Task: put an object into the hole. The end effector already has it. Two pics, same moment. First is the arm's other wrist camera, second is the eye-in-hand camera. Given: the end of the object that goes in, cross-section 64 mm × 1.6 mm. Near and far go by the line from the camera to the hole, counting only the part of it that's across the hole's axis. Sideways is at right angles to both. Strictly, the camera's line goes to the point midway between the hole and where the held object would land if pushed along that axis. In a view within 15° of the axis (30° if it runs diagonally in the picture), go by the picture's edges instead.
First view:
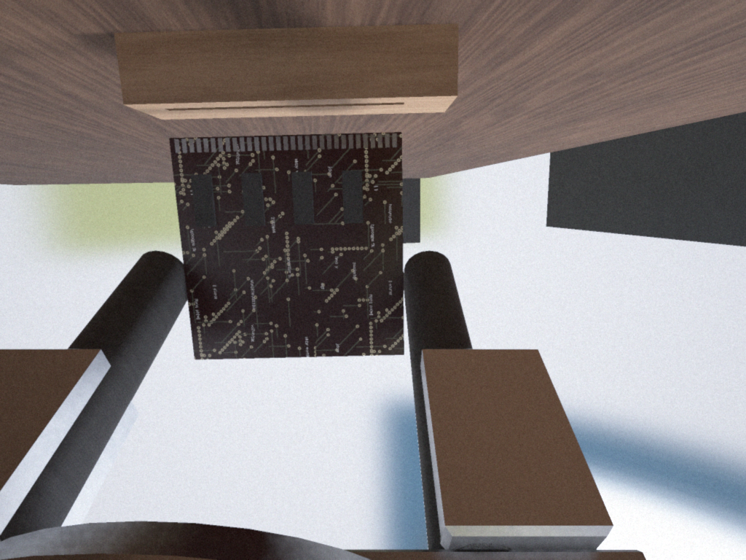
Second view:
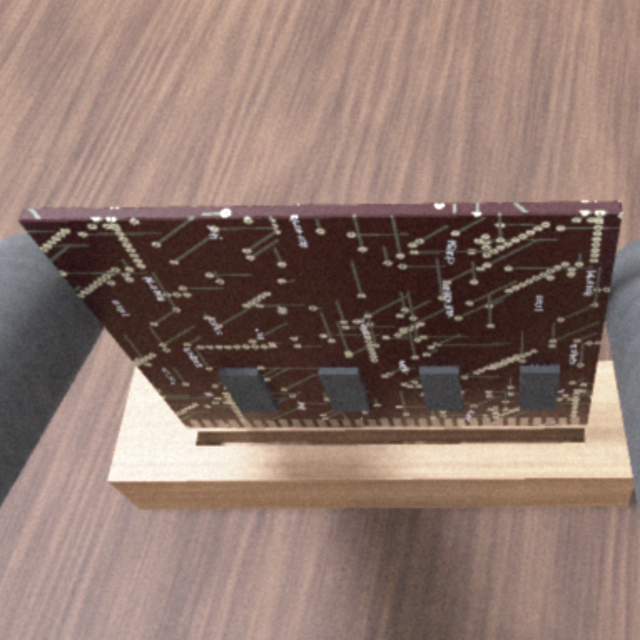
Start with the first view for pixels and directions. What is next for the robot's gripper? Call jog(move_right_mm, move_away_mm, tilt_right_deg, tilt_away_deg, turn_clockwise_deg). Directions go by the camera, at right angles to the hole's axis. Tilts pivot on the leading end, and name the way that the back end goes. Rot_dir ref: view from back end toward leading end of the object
jog(0.4, 0.1, 0, 0, 0)
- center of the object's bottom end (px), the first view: (285, 135)
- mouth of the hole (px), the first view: (285, 106)
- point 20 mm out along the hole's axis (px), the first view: (290, 181)
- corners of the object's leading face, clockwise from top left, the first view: (173, 137), (397, 131), (397, 132), (175, 138)
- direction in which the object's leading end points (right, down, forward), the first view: [-0.02, -0.98, -0.19]
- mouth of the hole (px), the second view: (390, 437)
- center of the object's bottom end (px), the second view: (386, 422)
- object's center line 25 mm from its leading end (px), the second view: (366, 360)
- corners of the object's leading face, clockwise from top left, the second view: (196, 419), (579, 415), (580, 425), (194, 429)
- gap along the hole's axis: 7.5 mm
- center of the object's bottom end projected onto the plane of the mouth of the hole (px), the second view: (391, 438)
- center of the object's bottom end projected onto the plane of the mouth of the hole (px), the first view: (284, 106)
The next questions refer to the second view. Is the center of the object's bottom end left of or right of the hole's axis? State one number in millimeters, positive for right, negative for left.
0.2
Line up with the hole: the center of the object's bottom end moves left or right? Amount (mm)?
0.2 mm left
